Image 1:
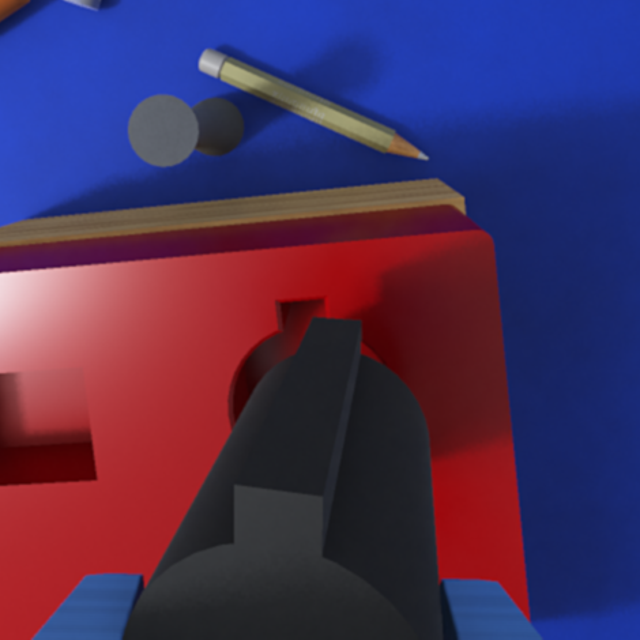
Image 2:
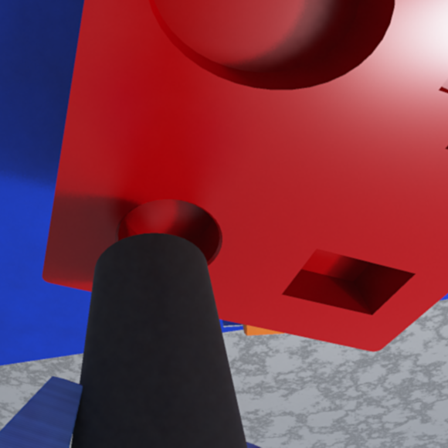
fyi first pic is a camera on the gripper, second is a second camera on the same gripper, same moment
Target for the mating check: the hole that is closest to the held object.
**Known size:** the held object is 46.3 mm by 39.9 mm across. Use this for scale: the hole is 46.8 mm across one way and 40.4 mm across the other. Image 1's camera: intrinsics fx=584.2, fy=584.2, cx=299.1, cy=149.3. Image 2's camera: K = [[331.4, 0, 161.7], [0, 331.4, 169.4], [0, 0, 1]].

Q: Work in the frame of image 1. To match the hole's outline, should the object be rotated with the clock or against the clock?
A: against
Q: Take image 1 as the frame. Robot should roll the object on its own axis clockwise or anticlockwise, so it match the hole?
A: anticlockwise
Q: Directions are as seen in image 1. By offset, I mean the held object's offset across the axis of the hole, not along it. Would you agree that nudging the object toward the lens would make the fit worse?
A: Yes
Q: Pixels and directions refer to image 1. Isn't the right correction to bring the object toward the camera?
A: No
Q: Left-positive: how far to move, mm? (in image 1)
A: 5.3 mm
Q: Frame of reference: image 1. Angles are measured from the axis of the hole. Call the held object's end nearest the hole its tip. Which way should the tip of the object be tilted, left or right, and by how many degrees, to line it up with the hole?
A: Left, 6 degrees
